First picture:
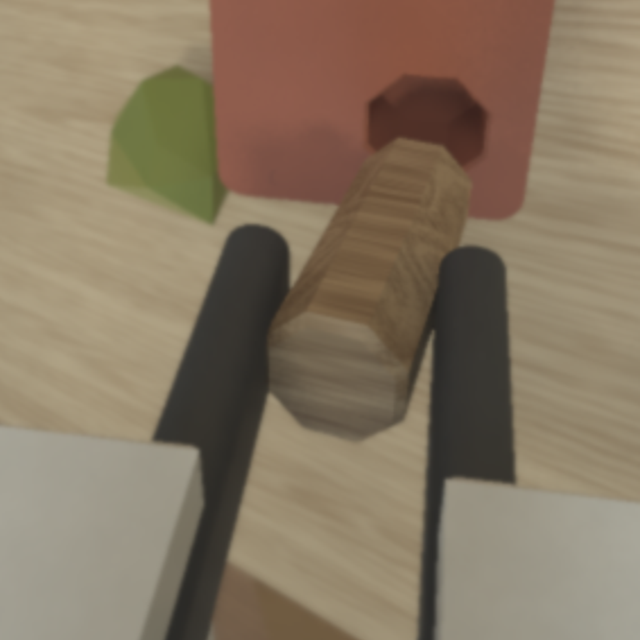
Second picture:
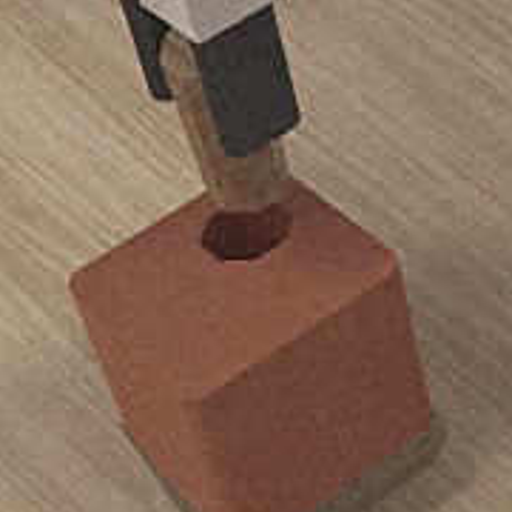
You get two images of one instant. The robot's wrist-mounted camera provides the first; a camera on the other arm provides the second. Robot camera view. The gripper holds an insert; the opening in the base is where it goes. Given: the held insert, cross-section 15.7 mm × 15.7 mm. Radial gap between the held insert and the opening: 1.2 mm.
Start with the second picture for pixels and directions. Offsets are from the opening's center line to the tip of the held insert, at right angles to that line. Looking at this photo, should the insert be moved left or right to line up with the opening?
It should be moved left.
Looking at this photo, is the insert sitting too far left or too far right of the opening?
It's sitting too far right.
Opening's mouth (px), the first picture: (426,130)
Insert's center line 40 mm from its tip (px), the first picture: (334,376)
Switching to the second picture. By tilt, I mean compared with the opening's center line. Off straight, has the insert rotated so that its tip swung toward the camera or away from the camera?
Away from the camera
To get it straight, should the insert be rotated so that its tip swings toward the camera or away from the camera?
Toward the camera
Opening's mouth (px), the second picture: (245,227)
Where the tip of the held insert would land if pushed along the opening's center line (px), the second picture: (260,220)
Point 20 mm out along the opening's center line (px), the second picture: (223,151)
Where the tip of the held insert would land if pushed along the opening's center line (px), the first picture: (420,147)
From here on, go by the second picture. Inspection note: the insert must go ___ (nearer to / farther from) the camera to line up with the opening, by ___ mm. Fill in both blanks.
Nearer to, 0.7 mm
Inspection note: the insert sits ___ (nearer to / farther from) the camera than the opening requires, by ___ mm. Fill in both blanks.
Farther from, 0.7 mm
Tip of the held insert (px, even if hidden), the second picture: (249,183)
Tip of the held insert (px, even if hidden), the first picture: (417,186)
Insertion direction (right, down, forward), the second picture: [0.25, 0.74, 0.63]
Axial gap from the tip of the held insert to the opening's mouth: 9.9 mm
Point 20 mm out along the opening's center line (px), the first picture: (419,213)
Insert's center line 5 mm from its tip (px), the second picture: (244,168)
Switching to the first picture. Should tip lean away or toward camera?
toward
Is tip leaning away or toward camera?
away
